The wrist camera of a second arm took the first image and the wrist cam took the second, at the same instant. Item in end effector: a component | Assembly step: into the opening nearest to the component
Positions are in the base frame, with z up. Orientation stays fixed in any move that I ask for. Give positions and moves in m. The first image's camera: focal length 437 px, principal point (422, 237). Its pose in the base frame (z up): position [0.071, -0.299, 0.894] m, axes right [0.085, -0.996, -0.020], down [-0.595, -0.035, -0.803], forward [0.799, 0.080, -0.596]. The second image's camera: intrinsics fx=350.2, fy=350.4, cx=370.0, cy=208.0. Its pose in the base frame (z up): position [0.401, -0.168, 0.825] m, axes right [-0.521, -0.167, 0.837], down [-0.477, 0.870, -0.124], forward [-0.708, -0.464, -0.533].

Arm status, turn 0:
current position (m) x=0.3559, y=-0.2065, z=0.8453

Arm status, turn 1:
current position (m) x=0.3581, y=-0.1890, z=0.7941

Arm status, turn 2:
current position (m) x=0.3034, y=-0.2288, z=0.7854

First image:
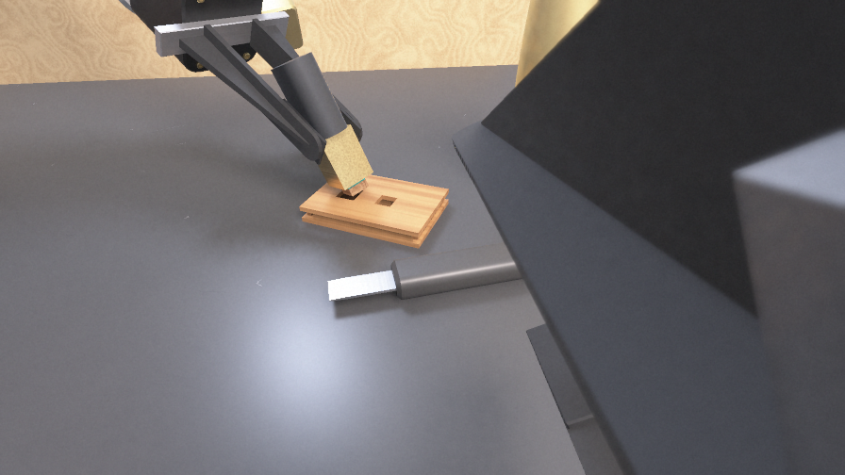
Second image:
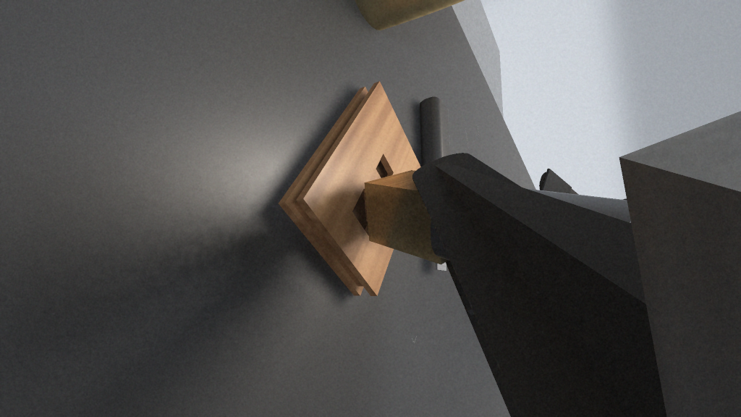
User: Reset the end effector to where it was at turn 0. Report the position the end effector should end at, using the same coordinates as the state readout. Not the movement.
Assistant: x=0.3559, y=-0.2065, z=0.8453
